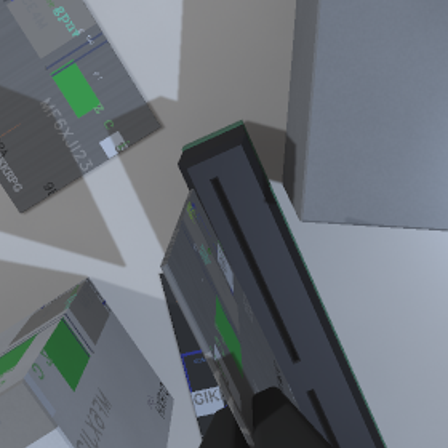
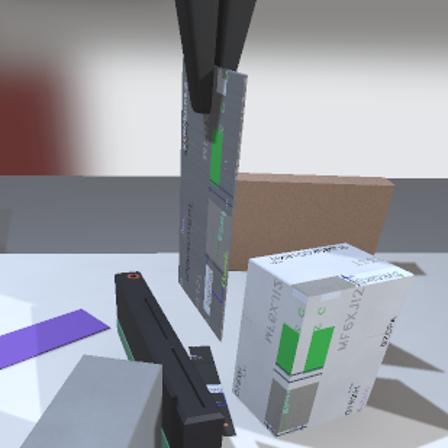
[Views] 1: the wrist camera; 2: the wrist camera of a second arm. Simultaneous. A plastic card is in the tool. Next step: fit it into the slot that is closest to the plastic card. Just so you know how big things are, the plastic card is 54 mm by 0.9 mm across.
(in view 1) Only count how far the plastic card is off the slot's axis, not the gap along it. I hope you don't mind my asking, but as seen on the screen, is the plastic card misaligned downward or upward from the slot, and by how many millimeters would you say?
Upward, 3.5 mm
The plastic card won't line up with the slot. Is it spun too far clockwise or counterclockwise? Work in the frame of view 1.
It's spun 2° too far counterclockwise.
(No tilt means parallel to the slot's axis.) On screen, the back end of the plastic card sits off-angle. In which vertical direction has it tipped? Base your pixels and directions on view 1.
Up
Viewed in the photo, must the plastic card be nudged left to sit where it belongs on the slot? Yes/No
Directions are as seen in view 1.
No
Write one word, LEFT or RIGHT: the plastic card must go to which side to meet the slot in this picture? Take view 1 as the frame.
RIGHT
